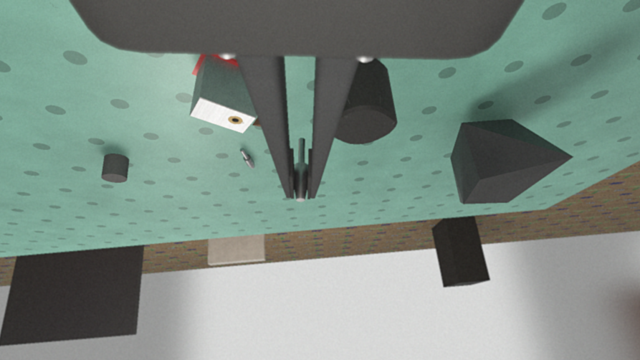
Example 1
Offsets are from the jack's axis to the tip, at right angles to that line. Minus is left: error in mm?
41.7 mm
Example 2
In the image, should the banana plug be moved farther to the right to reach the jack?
No
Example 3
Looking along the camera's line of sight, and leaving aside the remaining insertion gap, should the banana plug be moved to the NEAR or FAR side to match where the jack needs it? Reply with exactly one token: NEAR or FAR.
FAR
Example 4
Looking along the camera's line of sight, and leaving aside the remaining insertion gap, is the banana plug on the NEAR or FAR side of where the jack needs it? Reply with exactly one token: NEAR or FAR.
NEAR
